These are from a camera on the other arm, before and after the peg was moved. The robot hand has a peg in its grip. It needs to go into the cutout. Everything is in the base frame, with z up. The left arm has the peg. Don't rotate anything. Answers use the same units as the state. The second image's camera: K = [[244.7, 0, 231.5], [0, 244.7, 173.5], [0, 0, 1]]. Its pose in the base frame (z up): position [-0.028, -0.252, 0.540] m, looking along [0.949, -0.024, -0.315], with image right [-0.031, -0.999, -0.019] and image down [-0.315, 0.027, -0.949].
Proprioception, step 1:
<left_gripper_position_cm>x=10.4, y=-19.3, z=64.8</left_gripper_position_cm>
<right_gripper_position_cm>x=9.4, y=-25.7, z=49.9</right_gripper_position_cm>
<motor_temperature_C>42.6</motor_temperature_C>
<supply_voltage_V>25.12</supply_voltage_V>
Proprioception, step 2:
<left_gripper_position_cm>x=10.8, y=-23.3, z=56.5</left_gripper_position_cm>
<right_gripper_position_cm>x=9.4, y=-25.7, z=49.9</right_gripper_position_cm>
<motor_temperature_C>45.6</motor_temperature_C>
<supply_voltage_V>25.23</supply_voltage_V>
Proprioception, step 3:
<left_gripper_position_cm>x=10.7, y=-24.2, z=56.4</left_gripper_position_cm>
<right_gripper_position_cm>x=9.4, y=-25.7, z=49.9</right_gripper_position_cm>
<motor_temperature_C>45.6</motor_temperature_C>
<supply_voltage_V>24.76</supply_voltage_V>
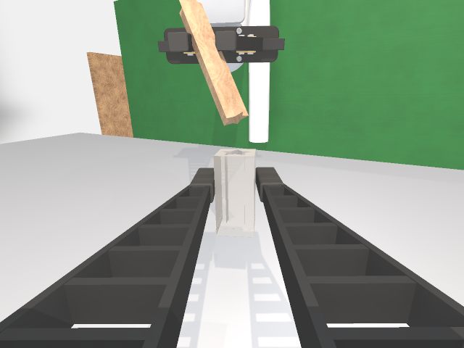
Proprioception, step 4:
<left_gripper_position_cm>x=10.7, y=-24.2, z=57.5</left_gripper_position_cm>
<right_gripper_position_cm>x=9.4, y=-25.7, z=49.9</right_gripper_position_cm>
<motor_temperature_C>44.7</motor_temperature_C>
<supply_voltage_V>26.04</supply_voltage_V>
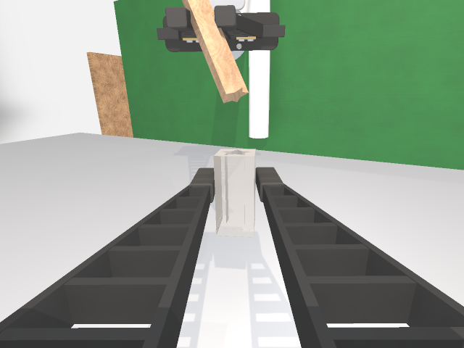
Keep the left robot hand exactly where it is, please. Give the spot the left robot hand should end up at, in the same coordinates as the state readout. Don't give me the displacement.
x=10.7, y=-24.2, z=57.5

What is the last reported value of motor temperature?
44.7 C
